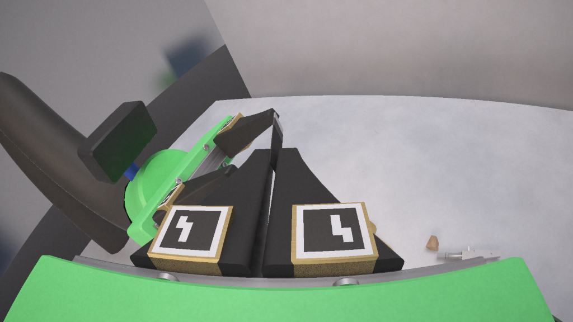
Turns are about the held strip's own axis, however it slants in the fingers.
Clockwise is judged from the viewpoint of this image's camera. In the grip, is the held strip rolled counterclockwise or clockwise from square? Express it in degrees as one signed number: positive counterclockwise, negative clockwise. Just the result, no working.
16
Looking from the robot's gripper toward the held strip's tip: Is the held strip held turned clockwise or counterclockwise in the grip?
counterclockwise
